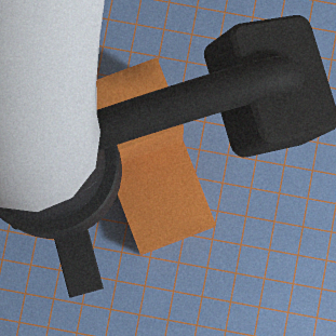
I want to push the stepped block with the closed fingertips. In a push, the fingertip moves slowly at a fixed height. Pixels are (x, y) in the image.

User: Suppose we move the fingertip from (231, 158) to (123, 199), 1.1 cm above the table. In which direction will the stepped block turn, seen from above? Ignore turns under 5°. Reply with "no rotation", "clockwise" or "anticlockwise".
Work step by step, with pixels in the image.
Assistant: In the image, it goes mostly left.
The center of mass is at (140, 141). Projected to the push's height, it's at (141, 145).
The push's line passes below the center of mass.
Pushing left, below the center of mass, turns it clockwise.
Answer: clockwise
